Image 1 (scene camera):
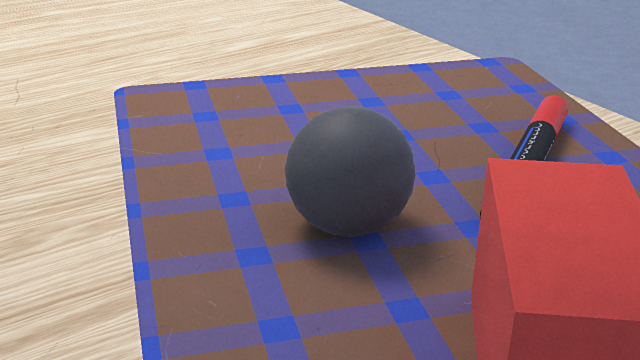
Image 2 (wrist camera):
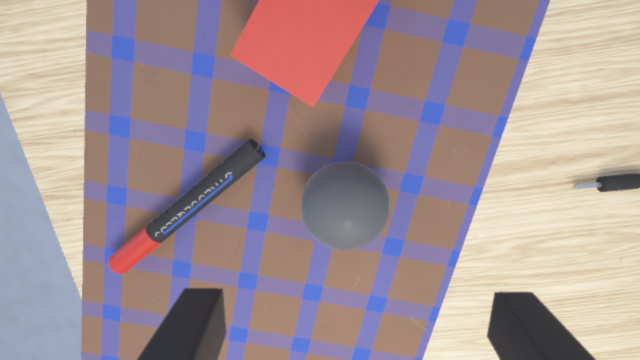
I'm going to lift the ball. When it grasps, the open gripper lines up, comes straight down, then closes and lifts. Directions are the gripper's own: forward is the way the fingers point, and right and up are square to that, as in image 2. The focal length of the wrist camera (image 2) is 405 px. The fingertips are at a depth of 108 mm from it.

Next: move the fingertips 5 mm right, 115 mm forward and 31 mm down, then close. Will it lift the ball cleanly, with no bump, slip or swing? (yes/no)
no
